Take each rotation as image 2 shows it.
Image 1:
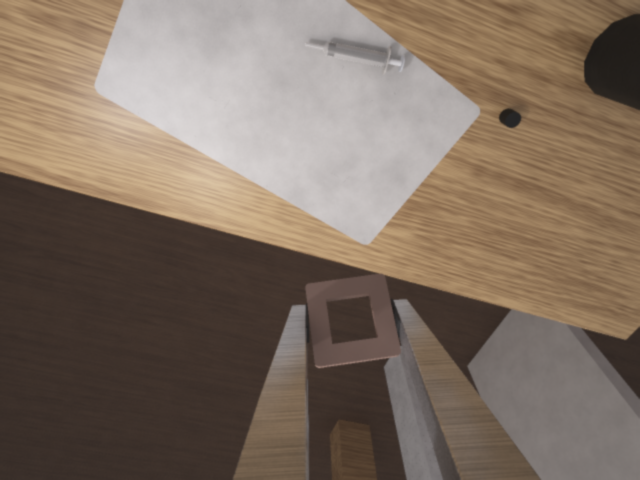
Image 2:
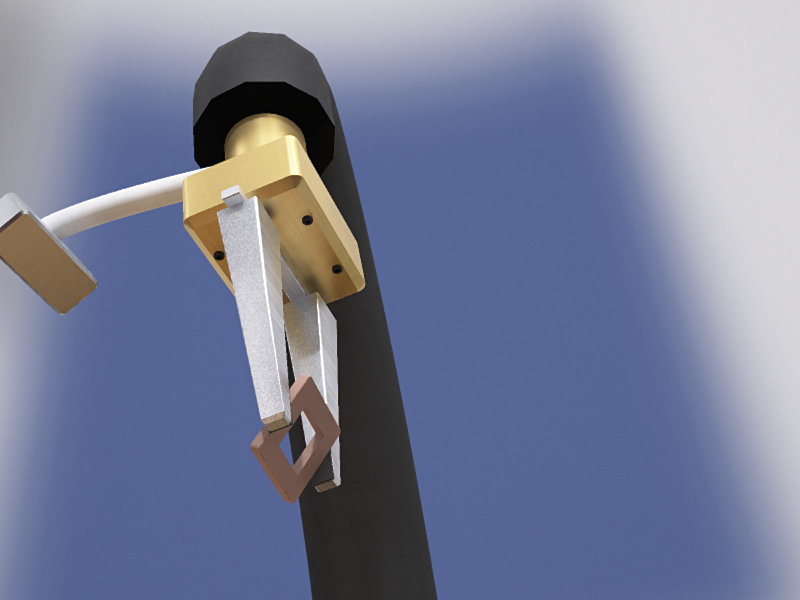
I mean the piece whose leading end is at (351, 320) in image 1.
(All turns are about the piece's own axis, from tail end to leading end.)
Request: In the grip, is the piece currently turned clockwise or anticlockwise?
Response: clockwise
